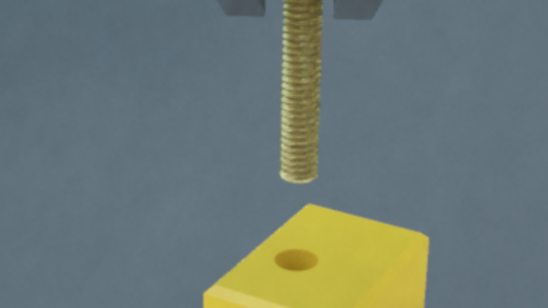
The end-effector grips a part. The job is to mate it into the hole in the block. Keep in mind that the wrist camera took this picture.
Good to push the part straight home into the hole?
Yes. It's lined up and straight, so slide it straight in.
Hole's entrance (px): [296, 259]
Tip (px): [298, 175]
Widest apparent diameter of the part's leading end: 37 px
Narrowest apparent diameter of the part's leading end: 16 px
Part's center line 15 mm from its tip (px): [301, 84]
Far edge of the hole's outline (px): [296, 248]
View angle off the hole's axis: 60°
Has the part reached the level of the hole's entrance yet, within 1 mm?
No
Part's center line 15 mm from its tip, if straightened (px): [301, 84]
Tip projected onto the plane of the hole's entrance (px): [296, 258]
